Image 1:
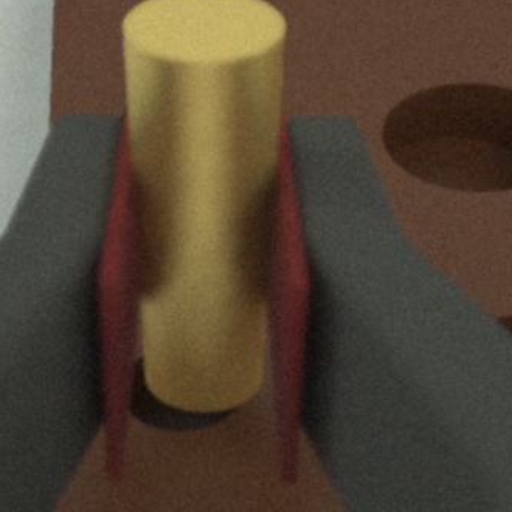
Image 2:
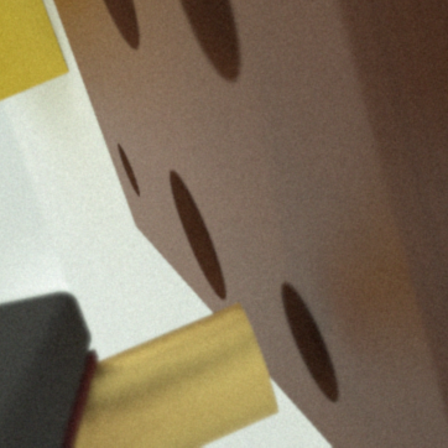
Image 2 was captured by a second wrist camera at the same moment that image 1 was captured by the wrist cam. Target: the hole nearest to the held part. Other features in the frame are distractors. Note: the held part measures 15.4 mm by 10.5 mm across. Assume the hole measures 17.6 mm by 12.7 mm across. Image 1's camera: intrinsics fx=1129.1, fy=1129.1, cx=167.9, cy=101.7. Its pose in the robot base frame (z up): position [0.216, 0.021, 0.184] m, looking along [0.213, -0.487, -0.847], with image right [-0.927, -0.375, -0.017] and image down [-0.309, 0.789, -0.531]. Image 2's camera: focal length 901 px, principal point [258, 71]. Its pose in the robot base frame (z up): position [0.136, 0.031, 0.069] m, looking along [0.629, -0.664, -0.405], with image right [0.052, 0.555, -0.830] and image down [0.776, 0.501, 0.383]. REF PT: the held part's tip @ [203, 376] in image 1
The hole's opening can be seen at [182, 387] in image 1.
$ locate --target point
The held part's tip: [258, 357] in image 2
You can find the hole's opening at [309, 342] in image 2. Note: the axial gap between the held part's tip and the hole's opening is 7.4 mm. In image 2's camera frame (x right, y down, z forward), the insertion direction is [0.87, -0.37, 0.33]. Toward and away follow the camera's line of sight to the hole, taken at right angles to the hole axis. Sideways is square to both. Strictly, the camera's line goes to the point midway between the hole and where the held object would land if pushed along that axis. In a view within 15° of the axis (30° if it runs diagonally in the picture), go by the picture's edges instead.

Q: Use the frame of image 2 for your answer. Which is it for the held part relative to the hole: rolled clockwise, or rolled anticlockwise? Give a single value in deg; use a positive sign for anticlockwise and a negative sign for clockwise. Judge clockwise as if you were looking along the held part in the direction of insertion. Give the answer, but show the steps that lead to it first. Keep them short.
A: Across its tip, its midline runs from [242, 307] to [273, 405]
Matched to the hole, that would run from [241, 305] to [274, 407]
So it's rolled about 4° clockwise
Answer: -4
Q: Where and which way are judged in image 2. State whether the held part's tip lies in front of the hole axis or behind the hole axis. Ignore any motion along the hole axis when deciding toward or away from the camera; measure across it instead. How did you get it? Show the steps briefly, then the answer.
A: Image 2: tip at [258, 357], hole at [309, 342]
Image 1: tip at [203, 376], hole at [182, 387]
Let g be the gap along the axis, d the offset away from image 2's camera, and s the offset downward in image 2
s ≈ -1.3 mm
In image 2 it looks 6.4 mm out along the axis: 0.97 g + 0.26 d = 6.4
In image 1 it looks 1.3 mm out along the axis: 0.39 g + 0.74 d - 0.55 s = 1.3
Solving: g = 7.4 mm, d = -3.1 mm
Answer: In front
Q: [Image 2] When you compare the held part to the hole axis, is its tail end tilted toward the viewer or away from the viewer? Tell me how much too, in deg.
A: Away, 7°
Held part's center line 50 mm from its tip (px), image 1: [203, 109]
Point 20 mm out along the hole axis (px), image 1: [180, 323]
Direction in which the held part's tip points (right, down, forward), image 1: [0.02, 0.71, 0.70]
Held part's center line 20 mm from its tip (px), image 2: [102, 425]
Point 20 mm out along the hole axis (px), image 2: [167, 420]
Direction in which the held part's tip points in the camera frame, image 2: [0.92, -0.34, 0.19]
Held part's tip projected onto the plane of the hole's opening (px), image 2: [309, 329]
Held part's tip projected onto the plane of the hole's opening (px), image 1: [203, 398]
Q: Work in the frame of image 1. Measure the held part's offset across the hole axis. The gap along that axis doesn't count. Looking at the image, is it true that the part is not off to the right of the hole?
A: No
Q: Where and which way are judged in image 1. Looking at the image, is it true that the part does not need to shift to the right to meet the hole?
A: Yes
